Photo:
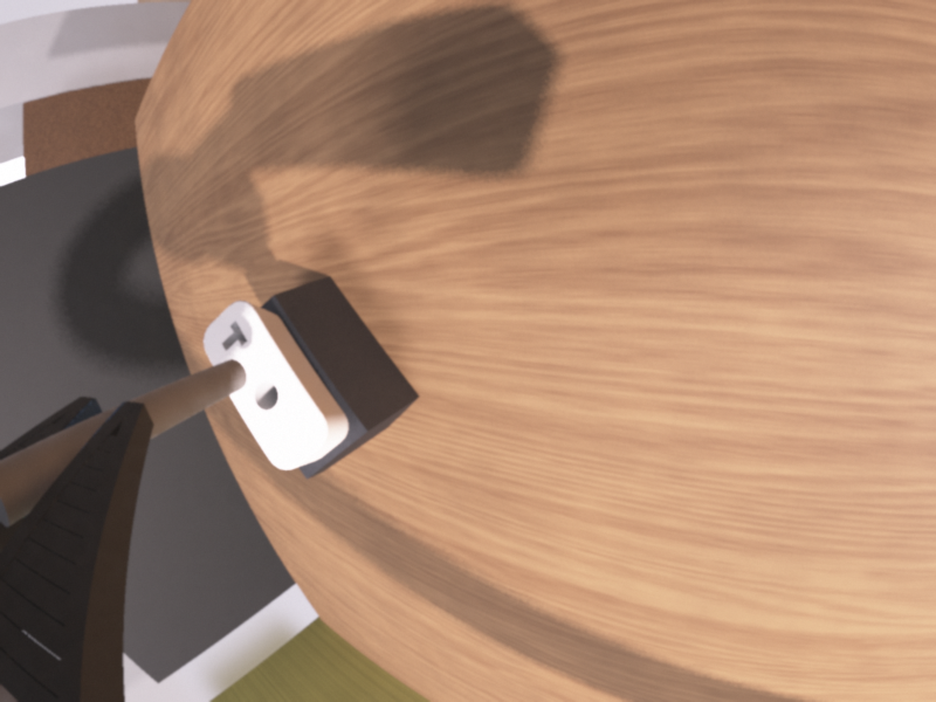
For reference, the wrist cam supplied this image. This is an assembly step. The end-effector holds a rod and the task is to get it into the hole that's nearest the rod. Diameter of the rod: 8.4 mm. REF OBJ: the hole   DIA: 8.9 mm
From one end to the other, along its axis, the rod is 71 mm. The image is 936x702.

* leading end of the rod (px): (234, 375)
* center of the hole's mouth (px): (266, 395)
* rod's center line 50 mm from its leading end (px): (89, 446)
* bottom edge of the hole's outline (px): (265, 410)
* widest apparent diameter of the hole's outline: 29 px
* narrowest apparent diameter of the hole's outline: 24 px
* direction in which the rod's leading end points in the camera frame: [0.03, -0.19, 0.98]
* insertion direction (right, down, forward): [0.02, 0.12, 0.99]
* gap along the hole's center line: 18 mm
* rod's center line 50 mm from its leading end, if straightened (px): (83, 352)
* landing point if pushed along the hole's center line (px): (266, 379)
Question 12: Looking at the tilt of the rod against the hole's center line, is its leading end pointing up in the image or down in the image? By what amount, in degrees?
up, 18°
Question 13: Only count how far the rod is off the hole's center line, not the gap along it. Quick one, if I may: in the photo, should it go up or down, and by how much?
Down, 5 mm
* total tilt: 18°
